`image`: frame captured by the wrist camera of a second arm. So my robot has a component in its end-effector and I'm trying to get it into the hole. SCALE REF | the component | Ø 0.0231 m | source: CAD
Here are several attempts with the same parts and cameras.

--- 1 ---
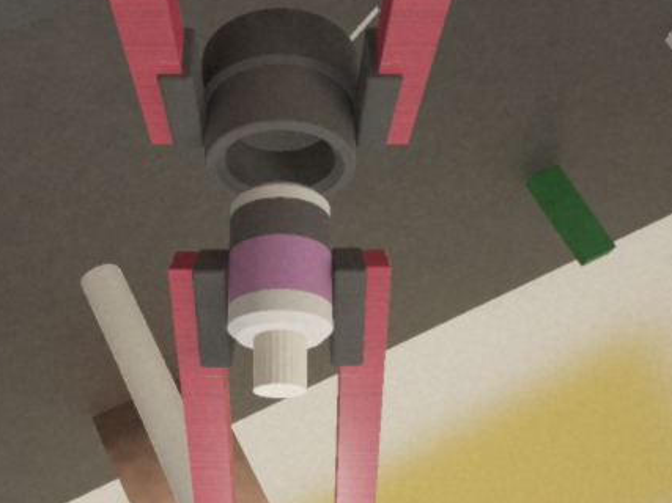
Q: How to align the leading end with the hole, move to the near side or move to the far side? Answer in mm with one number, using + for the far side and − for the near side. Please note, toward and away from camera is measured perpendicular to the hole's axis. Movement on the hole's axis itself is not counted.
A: 0.0

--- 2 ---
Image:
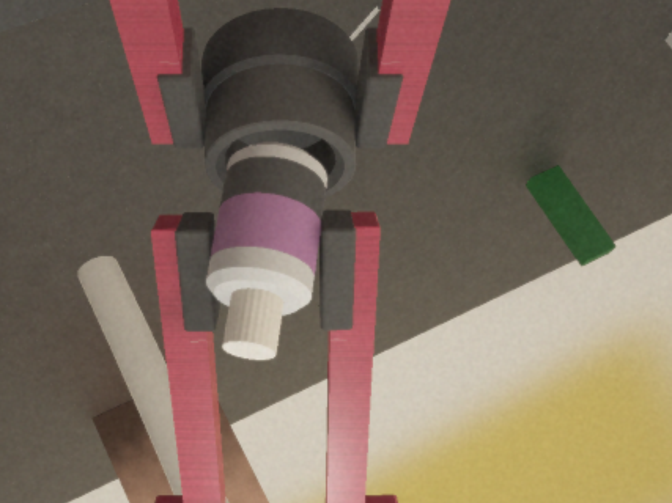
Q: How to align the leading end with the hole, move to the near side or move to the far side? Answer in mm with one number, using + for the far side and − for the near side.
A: 3.6

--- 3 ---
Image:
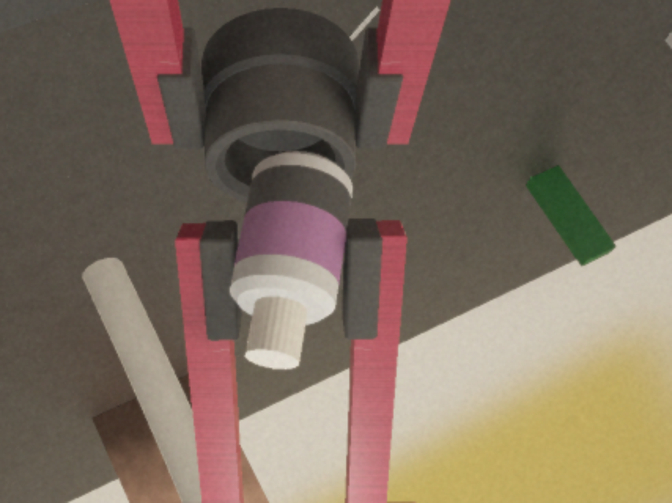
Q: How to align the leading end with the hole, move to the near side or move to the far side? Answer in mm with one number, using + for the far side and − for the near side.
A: 3.2

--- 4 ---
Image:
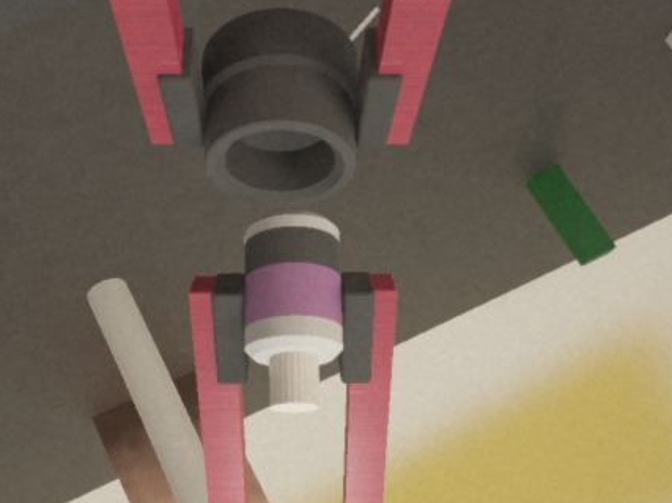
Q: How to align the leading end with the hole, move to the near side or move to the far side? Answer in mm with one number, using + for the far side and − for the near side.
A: -10.3

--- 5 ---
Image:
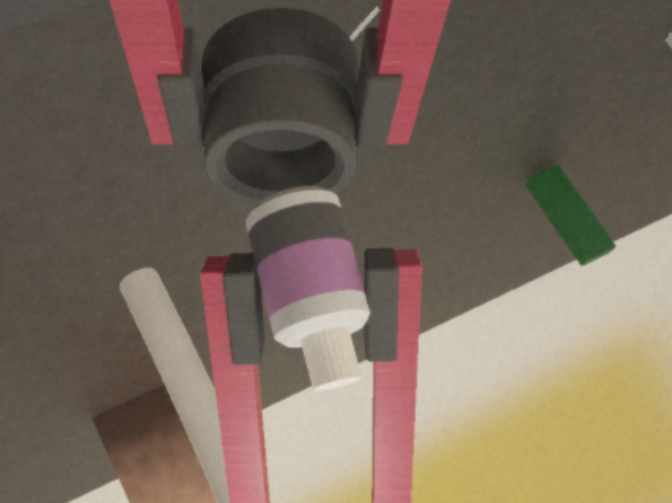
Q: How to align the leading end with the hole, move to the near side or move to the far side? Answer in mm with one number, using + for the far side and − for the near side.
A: -5.9
